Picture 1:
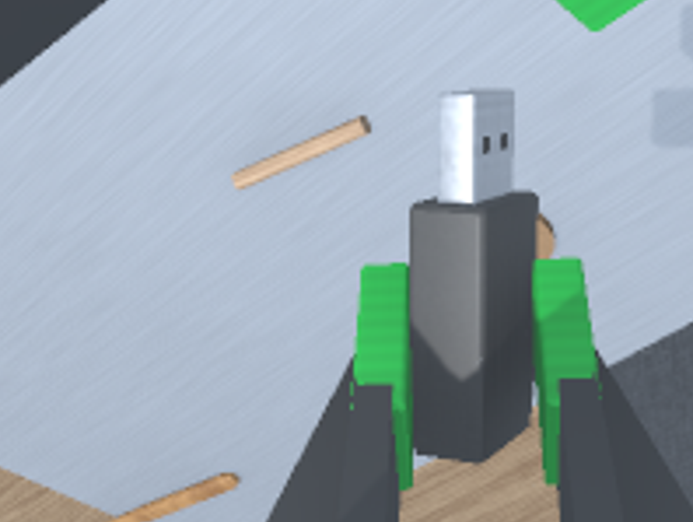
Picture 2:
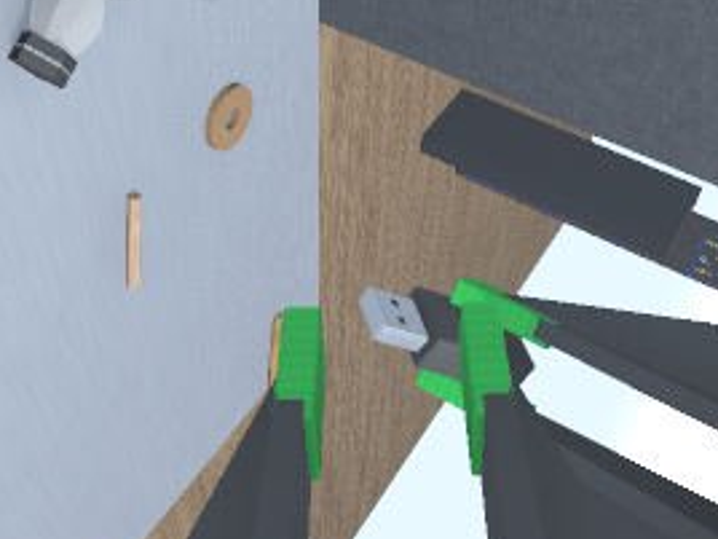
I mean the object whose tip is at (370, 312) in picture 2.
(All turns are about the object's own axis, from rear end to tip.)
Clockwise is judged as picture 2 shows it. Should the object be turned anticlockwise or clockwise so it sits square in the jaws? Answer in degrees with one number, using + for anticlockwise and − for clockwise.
24

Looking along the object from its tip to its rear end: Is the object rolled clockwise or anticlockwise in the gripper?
clockwise

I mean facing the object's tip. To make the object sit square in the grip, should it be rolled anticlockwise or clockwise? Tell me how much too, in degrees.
24° anticlockwise

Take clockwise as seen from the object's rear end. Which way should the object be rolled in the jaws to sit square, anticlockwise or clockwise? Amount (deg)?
24° clockwise
